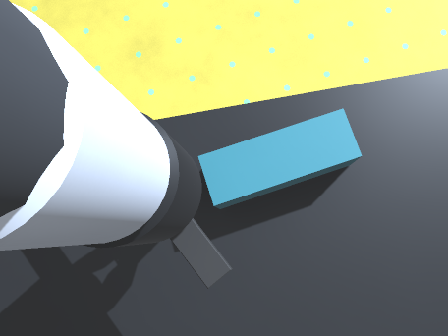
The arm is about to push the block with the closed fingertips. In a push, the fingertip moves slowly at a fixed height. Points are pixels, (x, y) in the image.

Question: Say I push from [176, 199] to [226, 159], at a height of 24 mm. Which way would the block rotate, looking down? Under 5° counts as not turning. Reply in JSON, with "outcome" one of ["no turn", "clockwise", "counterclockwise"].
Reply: {"outcome": "clockwise"}
